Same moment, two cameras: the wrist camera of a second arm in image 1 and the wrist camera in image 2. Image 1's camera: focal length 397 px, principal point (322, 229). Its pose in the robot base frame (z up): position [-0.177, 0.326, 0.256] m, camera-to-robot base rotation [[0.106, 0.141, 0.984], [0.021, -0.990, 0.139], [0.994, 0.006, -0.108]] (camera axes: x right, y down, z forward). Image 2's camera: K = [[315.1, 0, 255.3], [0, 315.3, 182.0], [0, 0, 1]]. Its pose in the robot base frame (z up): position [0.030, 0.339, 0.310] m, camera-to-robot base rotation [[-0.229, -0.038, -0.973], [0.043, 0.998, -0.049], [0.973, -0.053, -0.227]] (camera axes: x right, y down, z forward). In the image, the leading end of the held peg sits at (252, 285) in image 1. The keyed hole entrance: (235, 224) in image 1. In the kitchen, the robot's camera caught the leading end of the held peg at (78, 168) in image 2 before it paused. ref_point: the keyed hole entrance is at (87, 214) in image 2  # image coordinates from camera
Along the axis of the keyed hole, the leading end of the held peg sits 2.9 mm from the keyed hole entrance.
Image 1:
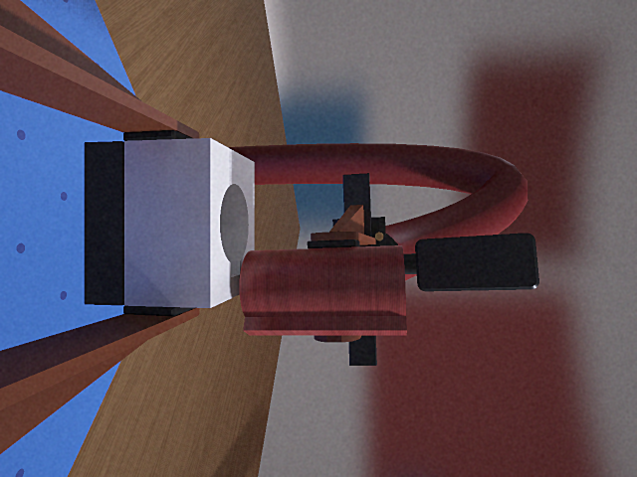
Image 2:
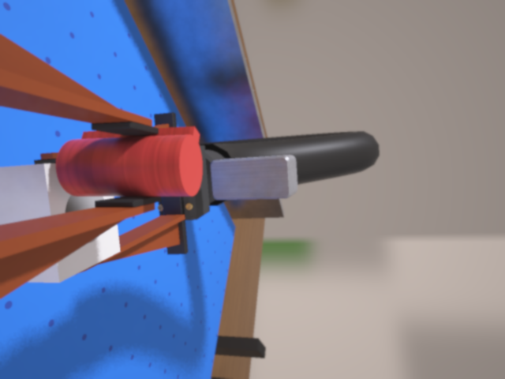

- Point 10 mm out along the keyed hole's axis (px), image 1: (271, 224)
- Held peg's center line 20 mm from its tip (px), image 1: (321, 284)
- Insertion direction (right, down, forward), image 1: [-0.99, 0.00, 0.14]
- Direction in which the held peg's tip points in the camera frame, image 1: [-0.99, 0.04, 0.15]
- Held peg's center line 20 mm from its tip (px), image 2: (129, 166)
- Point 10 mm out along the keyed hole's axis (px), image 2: (111, 213)
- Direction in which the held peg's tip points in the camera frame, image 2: [-0.98, 0.01, 0.18]
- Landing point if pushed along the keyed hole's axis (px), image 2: (71, 168)
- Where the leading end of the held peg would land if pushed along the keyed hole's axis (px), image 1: (242, 285)

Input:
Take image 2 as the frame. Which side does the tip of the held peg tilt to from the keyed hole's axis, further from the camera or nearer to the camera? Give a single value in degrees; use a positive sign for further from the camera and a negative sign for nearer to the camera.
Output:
-1

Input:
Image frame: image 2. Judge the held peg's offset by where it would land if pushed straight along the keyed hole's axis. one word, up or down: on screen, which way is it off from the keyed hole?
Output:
up

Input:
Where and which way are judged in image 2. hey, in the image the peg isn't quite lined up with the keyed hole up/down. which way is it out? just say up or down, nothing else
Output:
up

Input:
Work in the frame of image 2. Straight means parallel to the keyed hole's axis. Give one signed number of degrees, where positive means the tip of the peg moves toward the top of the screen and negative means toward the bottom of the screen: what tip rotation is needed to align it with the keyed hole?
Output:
-2

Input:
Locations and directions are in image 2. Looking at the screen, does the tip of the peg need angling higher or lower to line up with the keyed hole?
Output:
Lower

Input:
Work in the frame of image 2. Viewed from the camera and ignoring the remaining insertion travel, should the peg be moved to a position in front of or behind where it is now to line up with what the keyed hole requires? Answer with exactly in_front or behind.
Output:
behind

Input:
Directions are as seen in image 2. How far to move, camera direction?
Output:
7 mm away from the camera.

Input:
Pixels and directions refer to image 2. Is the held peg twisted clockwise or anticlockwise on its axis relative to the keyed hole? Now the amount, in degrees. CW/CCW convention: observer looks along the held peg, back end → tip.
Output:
28° clockwise

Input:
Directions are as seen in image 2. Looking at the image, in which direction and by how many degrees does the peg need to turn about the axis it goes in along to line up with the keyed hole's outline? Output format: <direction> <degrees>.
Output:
counterclockwise 28

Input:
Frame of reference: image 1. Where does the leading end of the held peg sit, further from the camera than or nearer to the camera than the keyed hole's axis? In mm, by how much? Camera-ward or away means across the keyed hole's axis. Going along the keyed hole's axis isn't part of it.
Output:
7 mm further

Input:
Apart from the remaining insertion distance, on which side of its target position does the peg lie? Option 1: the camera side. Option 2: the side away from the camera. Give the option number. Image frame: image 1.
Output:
2
